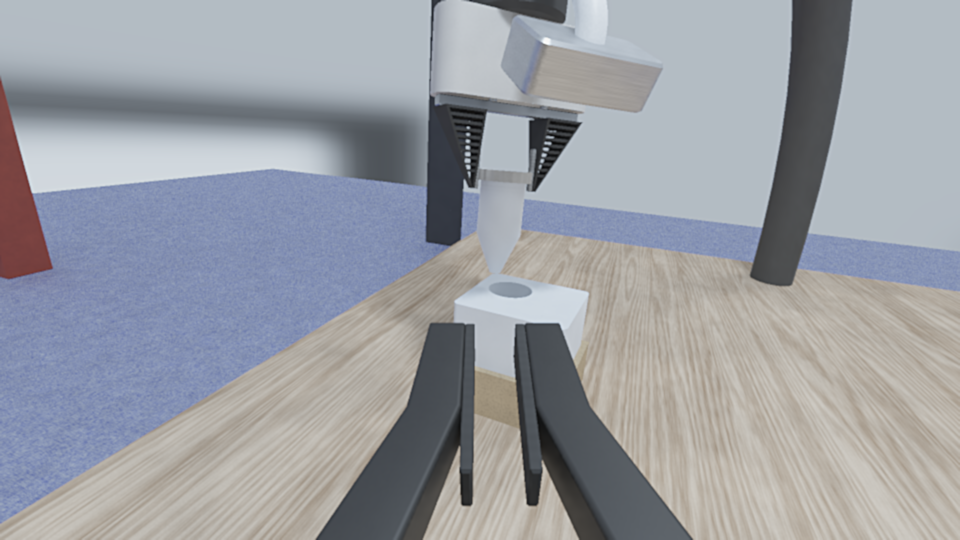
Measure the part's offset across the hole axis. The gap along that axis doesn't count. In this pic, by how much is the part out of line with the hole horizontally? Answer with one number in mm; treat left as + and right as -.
+12 mm
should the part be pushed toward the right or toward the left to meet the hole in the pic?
toward the right
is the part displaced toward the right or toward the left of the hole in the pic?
toward the left
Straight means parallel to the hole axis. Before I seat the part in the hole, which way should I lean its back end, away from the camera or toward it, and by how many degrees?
Toward the camera, by 5 degrees.
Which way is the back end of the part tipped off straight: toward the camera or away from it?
The back end is tipped away from the camera.
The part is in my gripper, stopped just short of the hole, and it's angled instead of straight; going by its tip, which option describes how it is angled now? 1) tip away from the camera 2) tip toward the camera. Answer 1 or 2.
2
